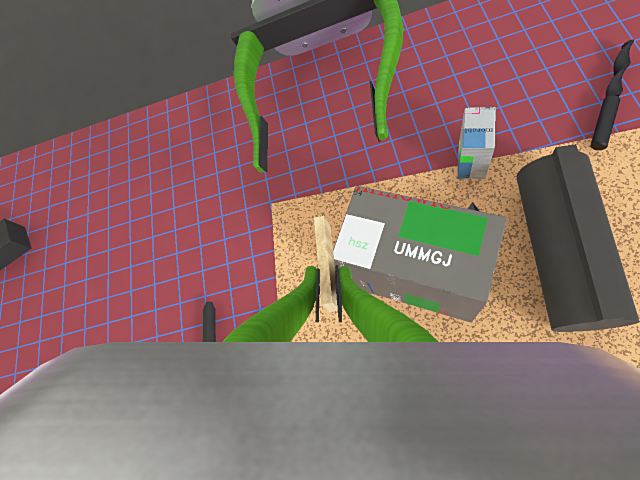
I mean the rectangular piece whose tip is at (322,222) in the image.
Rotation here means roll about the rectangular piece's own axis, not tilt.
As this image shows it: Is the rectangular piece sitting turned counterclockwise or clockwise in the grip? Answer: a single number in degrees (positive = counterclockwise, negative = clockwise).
17.9
